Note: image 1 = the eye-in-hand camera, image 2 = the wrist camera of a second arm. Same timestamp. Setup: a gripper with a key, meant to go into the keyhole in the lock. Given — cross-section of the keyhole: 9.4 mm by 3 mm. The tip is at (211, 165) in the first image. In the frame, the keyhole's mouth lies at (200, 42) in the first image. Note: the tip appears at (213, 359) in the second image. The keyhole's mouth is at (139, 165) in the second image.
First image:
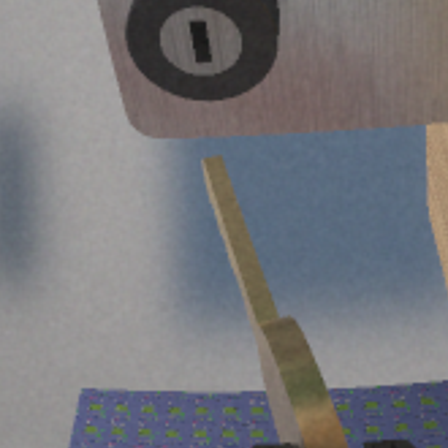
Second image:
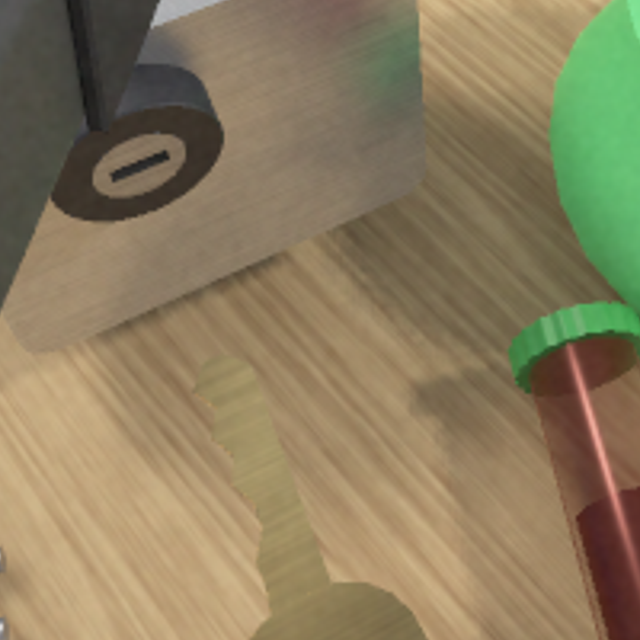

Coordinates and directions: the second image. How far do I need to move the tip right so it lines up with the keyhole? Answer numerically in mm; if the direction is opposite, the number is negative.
0
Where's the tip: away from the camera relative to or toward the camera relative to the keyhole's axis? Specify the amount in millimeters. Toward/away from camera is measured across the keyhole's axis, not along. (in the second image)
away, 5 mm
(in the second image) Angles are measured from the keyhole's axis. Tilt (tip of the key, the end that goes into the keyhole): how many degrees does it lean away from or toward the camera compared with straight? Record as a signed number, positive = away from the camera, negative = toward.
-17.3°
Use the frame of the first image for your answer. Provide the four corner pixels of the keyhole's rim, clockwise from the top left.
(188, 20), (205, 19), (212, 62), (196, 63)
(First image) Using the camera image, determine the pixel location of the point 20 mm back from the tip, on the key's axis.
(244, 266)
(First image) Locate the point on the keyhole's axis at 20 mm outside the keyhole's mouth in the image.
(187, 113)
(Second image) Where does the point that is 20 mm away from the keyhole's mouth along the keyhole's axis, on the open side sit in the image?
(178, 270)
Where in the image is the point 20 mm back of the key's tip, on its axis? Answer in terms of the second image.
(264, 498)
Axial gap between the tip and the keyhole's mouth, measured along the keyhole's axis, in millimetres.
33 mm
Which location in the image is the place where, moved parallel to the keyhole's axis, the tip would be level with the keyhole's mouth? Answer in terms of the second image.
(147, 182)
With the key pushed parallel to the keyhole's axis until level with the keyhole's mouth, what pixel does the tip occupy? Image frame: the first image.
(228, 39)
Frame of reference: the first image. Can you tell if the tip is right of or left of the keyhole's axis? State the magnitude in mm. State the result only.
right, 5 mm
